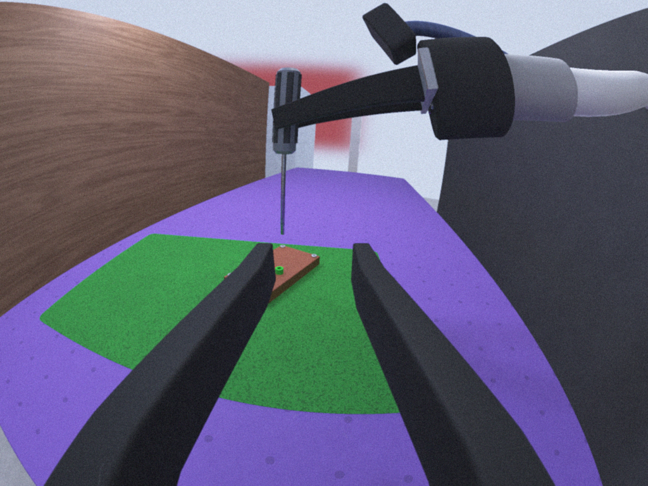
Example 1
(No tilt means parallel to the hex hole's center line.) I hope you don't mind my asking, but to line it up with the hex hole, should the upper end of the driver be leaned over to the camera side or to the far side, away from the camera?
Far side
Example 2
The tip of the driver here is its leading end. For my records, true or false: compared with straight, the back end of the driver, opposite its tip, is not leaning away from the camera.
True
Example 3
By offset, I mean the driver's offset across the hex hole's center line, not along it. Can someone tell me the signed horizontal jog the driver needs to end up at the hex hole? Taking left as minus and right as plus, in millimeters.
-3.5 mm
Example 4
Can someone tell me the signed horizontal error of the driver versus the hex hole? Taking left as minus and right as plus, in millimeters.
+3.5 mm
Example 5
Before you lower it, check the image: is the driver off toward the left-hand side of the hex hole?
No
